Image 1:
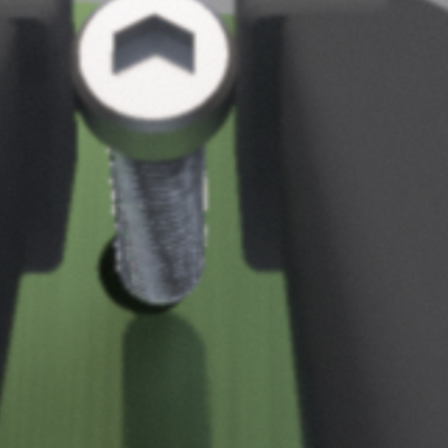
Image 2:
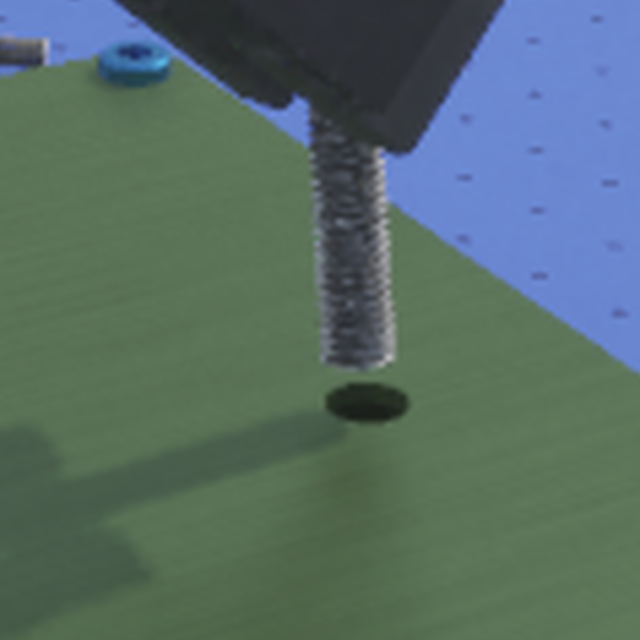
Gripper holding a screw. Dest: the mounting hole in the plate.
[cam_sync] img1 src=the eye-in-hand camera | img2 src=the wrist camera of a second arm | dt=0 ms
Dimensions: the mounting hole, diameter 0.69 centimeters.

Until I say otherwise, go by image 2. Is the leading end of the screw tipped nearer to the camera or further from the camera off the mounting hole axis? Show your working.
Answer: If it were straight, the screw would be seen about 63° from end-on
It's seen about 70° from end-on
Its rear end leans 70 - 63 = 7° further from the camera, so its leading end points nearer to the camera
So: nearer
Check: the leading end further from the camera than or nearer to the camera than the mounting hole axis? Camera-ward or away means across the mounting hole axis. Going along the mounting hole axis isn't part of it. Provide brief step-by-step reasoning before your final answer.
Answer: Image 2: leading end at [357, 359], mounting hole at [367, 402]
Image 1: leading end at [161, 265], mounting hole at [144, 270]
Let g be the gap along the axis, d the offset away from image 2's camera, and s the offset to the right in image 2
s ≈ -0.9 mm
In image 2 it looks 3.3 mm out along the axis: 0.88 g + 0.47 d = 3.3
In image 1 it looks 1.0 mm across the axis (right is positive): -0.95 d + 0.31 s = 1.0
Solving: g = 4.5 mm, d = -1.3 mm
So: nearer
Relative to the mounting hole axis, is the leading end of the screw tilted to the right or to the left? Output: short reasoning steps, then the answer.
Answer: Leading end at [357, 359]
10 mm back along its center line: [351, 236]
If it were straight, that would be at [361, 242]
The difference has a component of 10.8 px to the left
At about 13.03 px/mm, that's 10.8 / 13.03 = 0.8 mm
Its rear end leans asin(0.8 / 10) = 5° that way, so its leading end points to the right
So: right
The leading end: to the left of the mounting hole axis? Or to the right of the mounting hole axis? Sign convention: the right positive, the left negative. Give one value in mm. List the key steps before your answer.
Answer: Leading end at [357, 359], mounting hole at [367, 402]
Gap along the axis ≈ 4.4 mm
Pushed straight in, it lands at [356, 410]
Its miss has a component of 10.9 px to the left
Scale that way ≈ 12.73 px/mm
Offset = 10.9 / 12.73 = 0.9 mm
So: -0.9
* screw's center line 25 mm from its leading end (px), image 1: [154, 89]
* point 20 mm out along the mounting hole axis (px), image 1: [186, 144]
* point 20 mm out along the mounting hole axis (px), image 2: [375, 169]
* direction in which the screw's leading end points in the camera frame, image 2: [0.05, 0.94, 0.33]
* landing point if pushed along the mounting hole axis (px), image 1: [153, 290]
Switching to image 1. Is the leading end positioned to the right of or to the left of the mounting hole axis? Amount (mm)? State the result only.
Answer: right, 1.0 mm
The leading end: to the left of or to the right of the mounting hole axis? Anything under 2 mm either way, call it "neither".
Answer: neither
